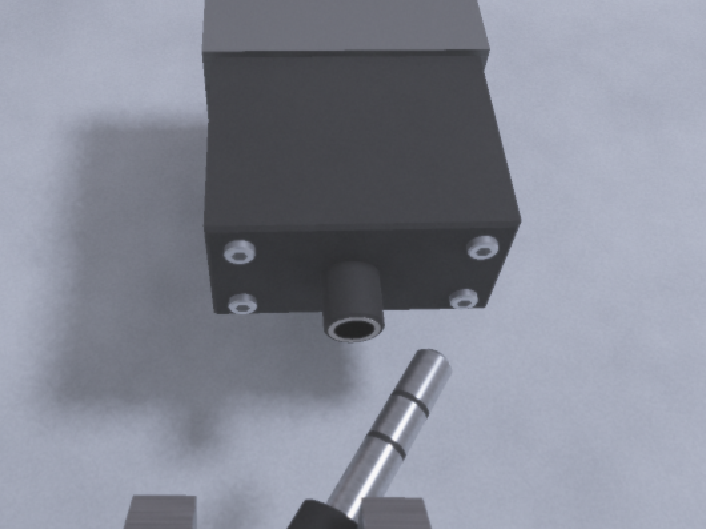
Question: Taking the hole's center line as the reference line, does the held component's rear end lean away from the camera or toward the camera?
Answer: toward
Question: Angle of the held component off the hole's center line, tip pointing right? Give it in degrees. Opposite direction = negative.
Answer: 34
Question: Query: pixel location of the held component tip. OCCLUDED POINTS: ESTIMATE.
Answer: [436, 358]
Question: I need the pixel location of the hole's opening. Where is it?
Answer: [354, 329]
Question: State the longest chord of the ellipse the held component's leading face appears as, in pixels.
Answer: 29
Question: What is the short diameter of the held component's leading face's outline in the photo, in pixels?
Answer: 14
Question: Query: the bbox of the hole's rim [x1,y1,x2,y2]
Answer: [333, 320, 374, 339]
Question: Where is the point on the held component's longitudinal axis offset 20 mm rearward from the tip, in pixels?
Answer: [374, 465]
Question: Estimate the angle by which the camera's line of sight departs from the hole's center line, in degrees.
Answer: 63
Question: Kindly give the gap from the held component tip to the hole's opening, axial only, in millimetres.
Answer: 6.6
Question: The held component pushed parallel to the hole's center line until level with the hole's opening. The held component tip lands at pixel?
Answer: [430, 320]
